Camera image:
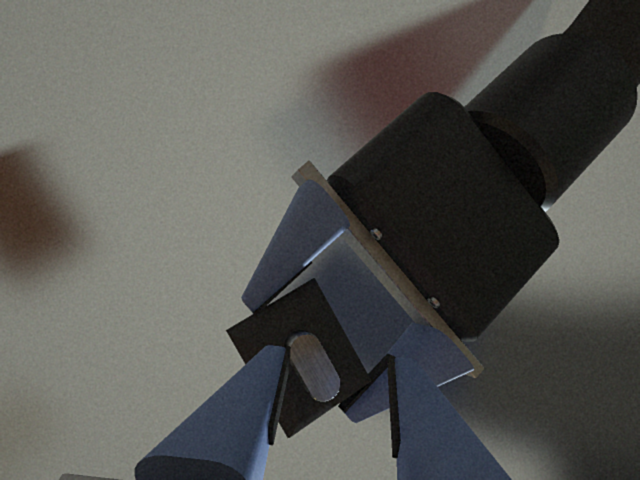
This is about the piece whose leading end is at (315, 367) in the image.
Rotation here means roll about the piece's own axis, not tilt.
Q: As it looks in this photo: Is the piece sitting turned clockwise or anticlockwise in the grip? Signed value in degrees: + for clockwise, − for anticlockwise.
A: 12
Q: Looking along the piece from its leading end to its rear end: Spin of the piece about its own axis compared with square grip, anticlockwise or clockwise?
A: Clockwise
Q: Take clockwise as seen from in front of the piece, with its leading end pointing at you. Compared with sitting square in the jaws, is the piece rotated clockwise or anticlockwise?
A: Clockwise
